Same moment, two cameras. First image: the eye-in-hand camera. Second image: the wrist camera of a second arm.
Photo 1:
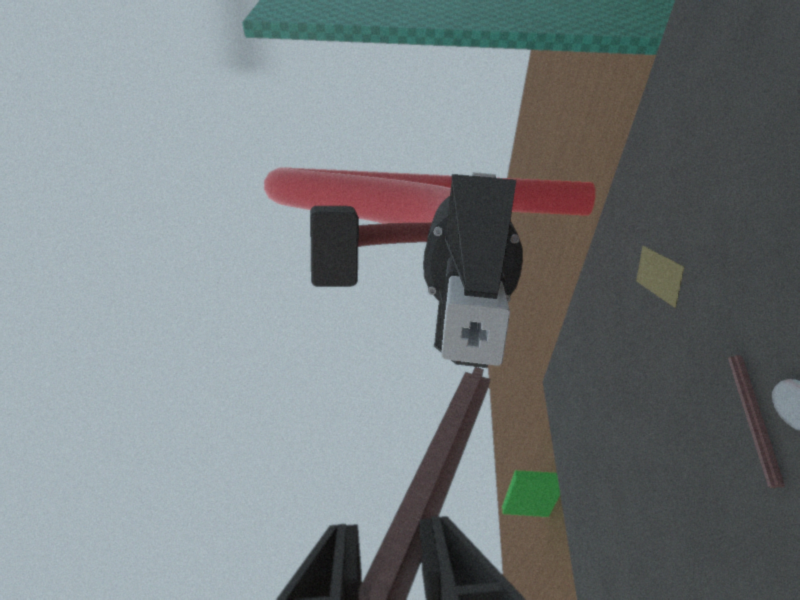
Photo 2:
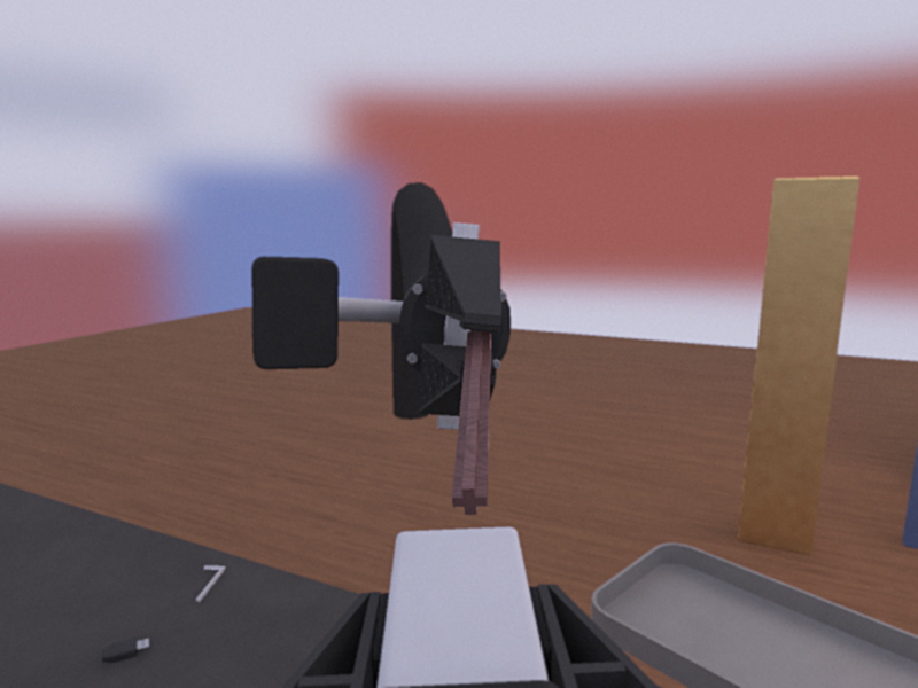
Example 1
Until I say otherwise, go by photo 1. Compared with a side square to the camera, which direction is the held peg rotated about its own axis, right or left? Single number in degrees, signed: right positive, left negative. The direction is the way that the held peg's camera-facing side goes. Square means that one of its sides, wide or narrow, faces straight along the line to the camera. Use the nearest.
-10.1
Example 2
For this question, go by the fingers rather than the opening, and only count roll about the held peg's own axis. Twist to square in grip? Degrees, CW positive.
-9.3°
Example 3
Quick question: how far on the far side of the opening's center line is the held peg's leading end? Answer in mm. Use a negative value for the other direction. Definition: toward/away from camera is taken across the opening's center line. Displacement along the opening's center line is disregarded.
3.4
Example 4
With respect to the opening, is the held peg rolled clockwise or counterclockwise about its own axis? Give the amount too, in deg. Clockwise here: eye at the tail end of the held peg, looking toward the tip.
3.4° clockwise
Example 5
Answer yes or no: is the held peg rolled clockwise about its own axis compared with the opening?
Yes
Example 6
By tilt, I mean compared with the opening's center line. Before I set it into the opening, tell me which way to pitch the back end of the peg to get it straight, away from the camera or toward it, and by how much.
Toward the camera by 2.8°
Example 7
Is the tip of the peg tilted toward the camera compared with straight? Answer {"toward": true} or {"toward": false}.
{"toward": true}
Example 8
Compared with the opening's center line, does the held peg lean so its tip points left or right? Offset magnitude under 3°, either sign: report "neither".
Right
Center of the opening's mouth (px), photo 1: (475, 334)
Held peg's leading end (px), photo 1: (477, 379)
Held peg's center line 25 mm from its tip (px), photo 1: (458, 422)
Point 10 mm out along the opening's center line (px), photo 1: (475, 345)
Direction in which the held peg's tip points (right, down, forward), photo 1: [0.34, -0.36, 0.87]
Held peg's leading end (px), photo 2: (469, 502)
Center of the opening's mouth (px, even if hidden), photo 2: (458, 580)
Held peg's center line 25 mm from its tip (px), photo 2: (473, 438)
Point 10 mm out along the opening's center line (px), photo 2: (457, 549)
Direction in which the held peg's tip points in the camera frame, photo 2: [-0.06, 0.48, -0.88]
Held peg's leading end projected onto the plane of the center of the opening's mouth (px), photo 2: (475, 581)
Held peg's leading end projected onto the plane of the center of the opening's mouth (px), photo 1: (475, 343)
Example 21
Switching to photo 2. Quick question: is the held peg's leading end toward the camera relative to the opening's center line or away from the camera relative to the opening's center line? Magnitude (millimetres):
0.5 mm away
